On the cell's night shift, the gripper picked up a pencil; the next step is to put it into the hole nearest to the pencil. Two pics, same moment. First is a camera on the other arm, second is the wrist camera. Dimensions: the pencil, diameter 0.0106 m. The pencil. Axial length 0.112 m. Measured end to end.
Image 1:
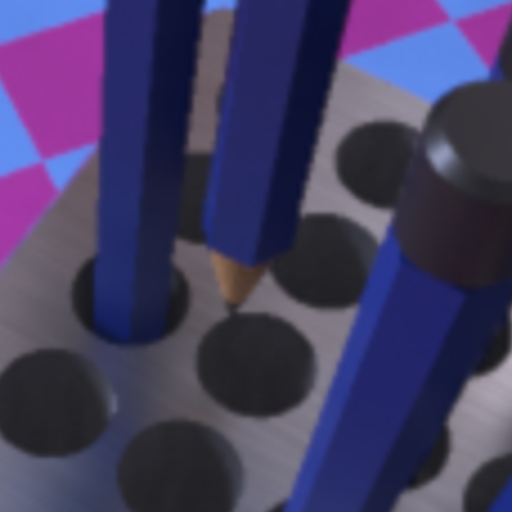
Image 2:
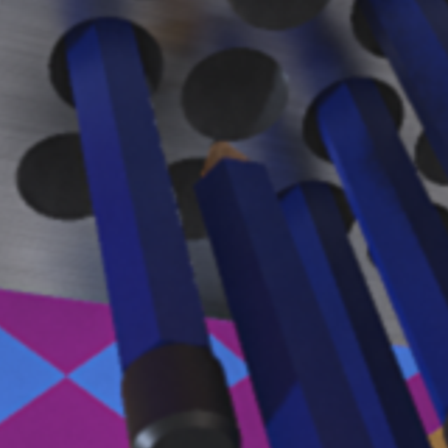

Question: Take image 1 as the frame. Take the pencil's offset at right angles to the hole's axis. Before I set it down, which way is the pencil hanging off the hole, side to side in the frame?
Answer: Left
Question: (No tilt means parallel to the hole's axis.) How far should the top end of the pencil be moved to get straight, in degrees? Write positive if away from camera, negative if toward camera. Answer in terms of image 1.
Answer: -5°
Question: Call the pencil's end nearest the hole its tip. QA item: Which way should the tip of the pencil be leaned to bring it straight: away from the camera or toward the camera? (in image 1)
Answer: The tip should be leaned 5° away from the camera.
